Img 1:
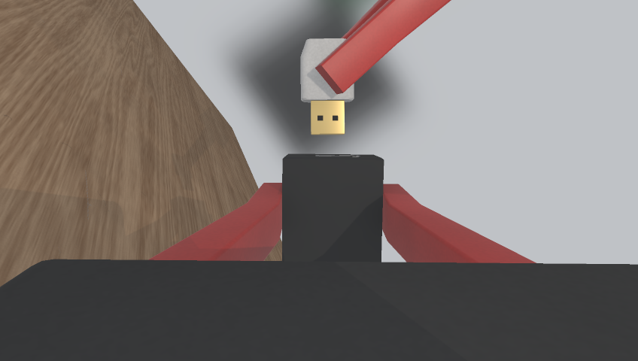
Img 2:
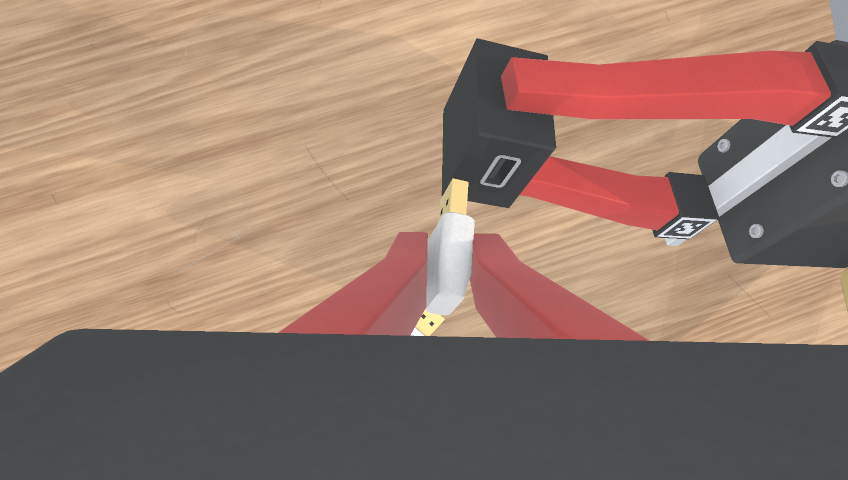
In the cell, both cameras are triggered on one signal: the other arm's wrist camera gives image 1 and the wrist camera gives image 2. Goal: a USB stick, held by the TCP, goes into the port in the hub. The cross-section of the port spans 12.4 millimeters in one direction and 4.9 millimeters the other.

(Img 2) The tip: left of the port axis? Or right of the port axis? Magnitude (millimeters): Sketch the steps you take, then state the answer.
Tip at (454, 191), port at (500, 172)
Gap along the axis ≈ 6.9 mm
Pushed straight in, it lands at (454, 170)
Its miss has a component of 45.9 px left
Scale that way ≈ 3.63 px/mm
Offset = 45.9 / 3.63 = 12.6 mm
Answer: Left, 12.6 mm

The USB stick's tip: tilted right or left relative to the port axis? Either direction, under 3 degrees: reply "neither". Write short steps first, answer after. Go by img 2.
Tip at (454, 191)
30 mm back along its center line: (445, 292)
If it were straight, that would be at (453, 293)
The difference has a component of 8.1 px left
At about 4.04 px/mm, that's 8.1 / 4.04 = 2.0 mm
Its rear end leans asin(2.0 / 30) = 4° that way, so its tip points right
Answer: Right

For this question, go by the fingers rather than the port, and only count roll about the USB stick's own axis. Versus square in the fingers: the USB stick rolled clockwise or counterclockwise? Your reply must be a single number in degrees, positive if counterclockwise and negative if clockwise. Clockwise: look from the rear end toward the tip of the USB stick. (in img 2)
-14

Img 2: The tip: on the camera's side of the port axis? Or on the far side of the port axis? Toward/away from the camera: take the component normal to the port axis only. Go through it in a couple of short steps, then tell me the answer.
Img 2: tip at (454, 191), port at (500, 172)
Img 1: tip at (327, 134), port at (337, 155)
Let g be the gap along the axis, d the offset away from img 2's camera, and s the offset to the right in img 2
s ≈ -12.7 mm
In img 2 it looks 4.5 mm out along the axis: 0.82 g + 0.57 d + 0.03 s = 4.5
In img 1 it looks -3.7 mm across the axis (right is positive): -0.92 d + 0.4 s = -3.7
Solving: g = 7.0 mm, d = -1.5 mm
Answer: Camera's side

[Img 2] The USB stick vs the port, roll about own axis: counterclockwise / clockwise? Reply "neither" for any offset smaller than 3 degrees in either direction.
neither
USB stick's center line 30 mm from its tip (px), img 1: (326, 49)
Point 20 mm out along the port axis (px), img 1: (338, 94)
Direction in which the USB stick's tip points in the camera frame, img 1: [0.01, 1.00, 0.05]
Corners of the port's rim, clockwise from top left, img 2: (500, 157), (517, 160), (500, 185), (483, 182)
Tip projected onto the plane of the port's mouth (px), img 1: (327, 153)

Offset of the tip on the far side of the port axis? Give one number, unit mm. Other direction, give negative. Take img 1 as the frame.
12.2
